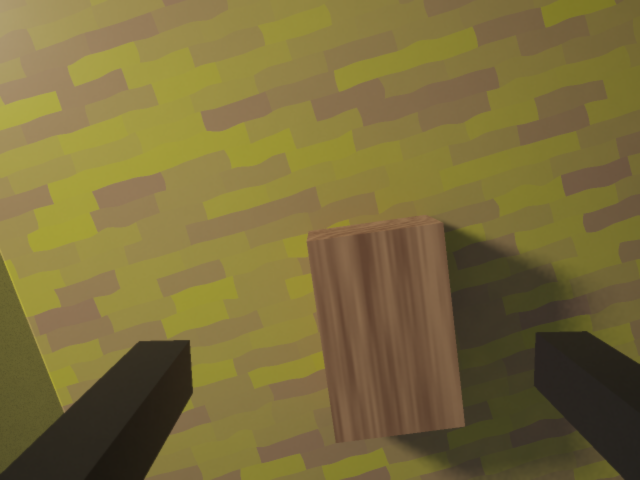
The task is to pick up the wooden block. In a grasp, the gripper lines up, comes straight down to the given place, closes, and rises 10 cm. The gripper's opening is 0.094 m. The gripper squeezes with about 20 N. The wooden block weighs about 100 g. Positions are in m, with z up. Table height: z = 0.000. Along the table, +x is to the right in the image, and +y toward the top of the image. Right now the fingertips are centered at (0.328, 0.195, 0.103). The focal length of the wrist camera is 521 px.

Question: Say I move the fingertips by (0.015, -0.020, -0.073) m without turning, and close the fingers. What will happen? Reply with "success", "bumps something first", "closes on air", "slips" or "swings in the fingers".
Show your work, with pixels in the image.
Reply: Open fingertips: (271, 344) and (494, 339)
Their height above the table: 0.030 m
Way in: clear.
The fingers overlap it by 0.004 m from their tips.
Width at the pads: 0.056 m
Once gripped, the pads press on it about 5° from head-on.
Weight: about 100 g
Center of mass: (382, 323), 0.004 m horizontally from the middle of where it's gripped
The pads can hold that.
Answer: success

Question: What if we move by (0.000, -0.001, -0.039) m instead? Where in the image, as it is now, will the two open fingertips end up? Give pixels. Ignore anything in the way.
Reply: (219, 325) and (486, 319)

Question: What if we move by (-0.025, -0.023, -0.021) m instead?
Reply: (134, 407) and (424, 401)
